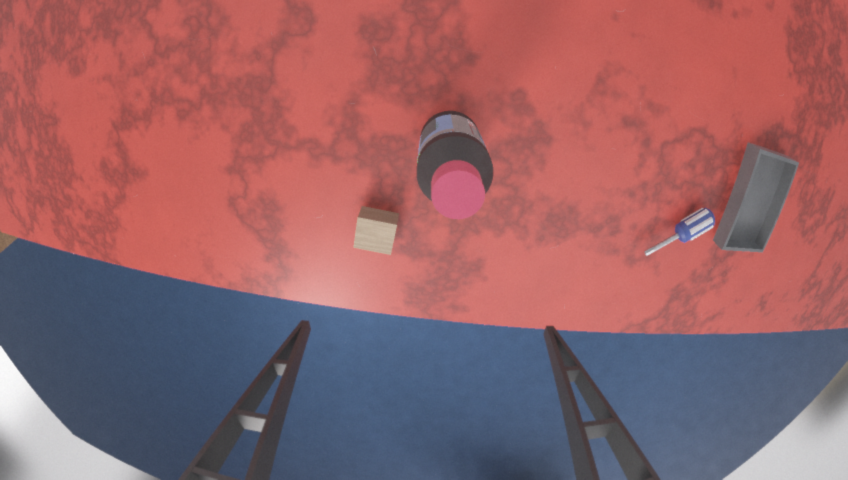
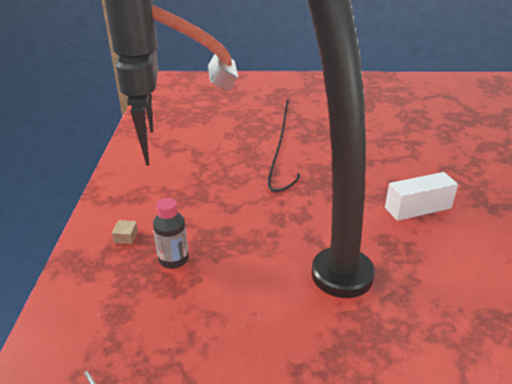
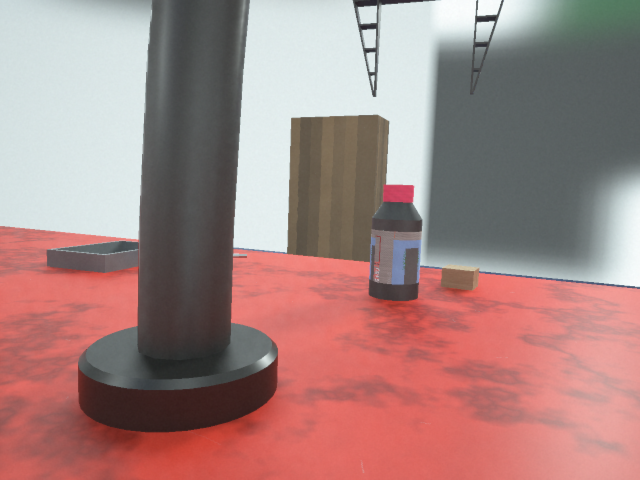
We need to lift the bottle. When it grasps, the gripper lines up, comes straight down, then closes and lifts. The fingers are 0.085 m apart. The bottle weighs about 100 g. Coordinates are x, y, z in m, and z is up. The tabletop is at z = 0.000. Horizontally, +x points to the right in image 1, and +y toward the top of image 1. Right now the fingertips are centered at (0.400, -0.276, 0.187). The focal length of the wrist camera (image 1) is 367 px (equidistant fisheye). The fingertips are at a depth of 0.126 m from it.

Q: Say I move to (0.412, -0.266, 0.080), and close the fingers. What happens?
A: It's held firmly, and lifts cleanly.

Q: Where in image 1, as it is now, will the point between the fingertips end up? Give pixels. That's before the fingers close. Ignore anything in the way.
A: (450, 183)

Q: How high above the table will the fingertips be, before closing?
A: 0.080 m

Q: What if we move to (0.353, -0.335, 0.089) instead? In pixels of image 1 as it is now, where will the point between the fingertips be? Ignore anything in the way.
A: (358, 284)

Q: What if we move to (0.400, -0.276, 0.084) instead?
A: (430, 200)
